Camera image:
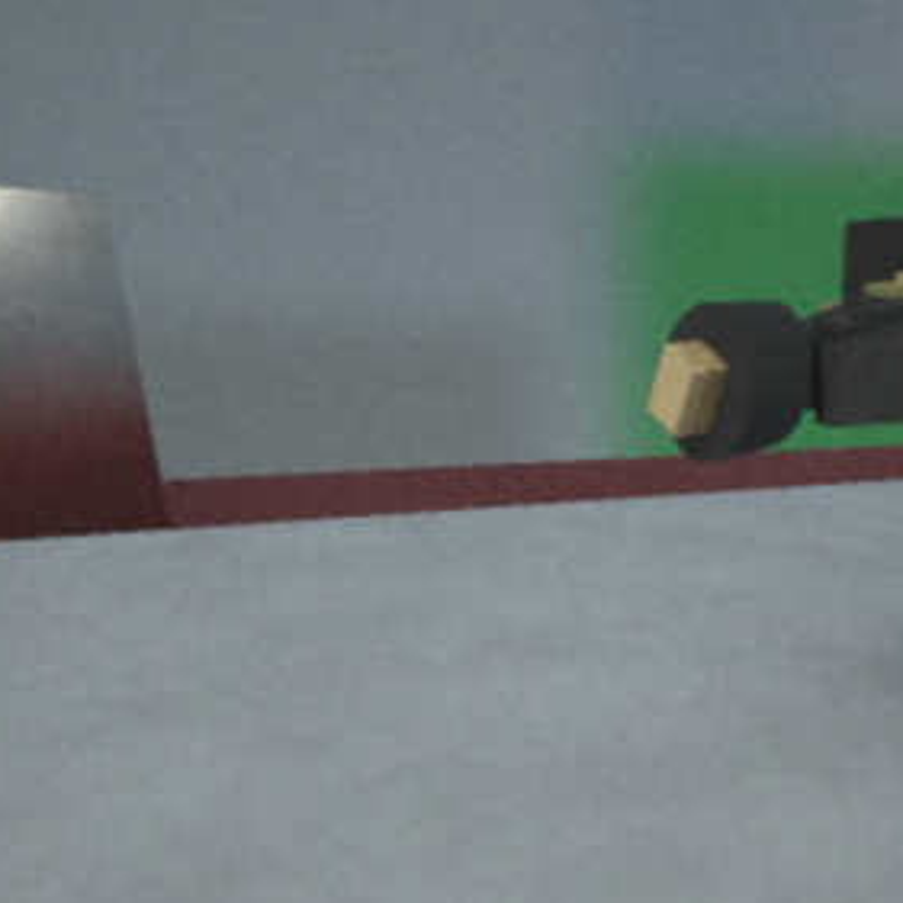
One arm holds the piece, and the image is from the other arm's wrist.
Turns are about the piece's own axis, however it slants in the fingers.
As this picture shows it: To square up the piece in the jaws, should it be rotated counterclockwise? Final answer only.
yes

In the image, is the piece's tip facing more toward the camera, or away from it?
toward

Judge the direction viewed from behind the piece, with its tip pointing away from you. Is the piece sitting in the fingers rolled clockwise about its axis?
no

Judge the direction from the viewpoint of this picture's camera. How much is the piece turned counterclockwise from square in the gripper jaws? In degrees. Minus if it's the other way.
-28
